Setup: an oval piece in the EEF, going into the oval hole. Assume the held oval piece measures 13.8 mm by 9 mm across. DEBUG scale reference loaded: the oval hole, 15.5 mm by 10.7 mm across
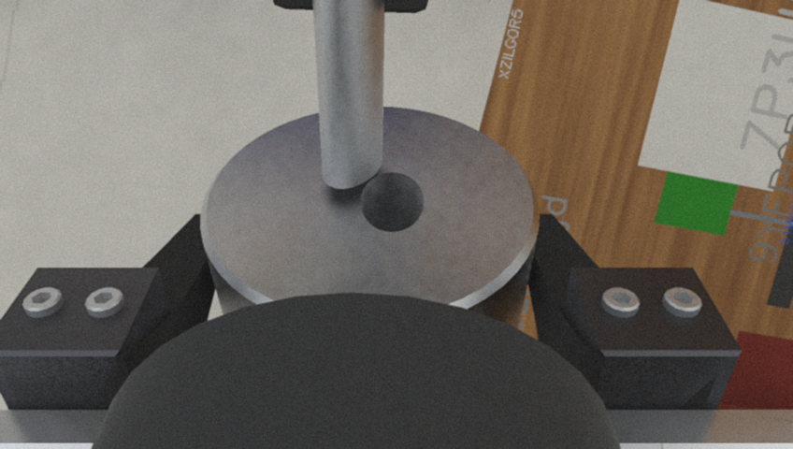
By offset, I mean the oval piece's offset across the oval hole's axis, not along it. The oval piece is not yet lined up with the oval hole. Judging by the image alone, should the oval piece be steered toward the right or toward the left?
Toward the right
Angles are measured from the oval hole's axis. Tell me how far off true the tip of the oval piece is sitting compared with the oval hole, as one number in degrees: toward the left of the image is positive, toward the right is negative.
2°
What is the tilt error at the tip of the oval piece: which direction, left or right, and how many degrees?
Left, 2°
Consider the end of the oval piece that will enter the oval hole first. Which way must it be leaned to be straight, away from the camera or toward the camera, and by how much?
Away from the camera, 2°
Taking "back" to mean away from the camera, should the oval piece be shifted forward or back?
forward
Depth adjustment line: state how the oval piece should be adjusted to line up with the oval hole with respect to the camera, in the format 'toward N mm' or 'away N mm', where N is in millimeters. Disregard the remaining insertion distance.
toward 7.0 mm
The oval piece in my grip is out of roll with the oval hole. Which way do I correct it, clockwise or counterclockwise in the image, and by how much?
Counterclockwise, by 27°.
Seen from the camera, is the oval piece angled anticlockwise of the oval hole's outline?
No
